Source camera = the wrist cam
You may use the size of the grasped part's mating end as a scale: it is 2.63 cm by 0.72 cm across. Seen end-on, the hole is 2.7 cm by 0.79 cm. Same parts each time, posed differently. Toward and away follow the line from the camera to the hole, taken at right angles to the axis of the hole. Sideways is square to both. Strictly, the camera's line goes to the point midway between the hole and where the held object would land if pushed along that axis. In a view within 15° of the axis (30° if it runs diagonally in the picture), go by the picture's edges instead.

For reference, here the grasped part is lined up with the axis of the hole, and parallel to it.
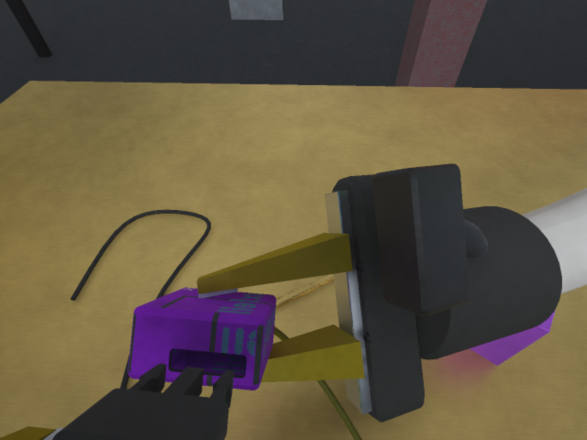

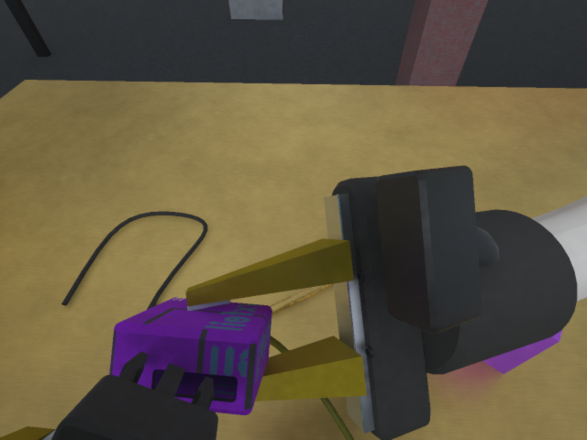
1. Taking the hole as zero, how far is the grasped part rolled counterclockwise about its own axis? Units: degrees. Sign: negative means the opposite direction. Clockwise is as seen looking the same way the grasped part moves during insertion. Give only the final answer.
-20
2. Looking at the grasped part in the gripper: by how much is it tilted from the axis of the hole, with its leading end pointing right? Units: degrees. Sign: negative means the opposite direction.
-10
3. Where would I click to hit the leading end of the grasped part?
(172, 376)
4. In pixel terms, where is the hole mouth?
(194, 385)

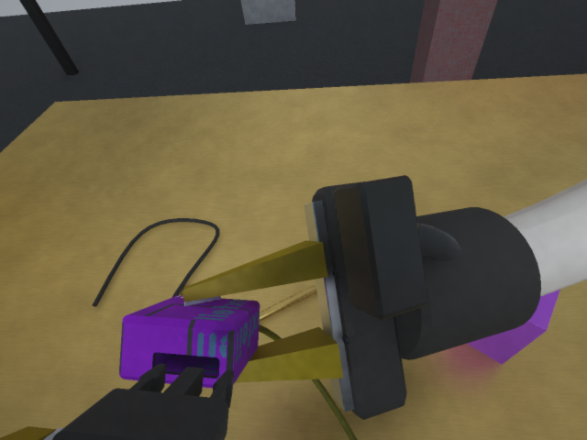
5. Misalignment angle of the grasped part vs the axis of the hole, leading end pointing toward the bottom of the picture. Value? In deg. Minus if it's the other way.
0
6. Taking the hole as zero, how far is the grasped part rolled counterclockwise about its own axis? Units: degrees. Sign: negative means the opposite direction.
-2
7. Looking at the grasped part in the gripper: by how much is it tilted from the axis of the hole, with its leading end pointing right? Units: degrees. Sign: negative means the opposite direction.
-4
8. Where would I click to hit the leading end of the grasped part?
(195, 378)
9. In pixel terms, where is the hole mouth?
(185, 365)
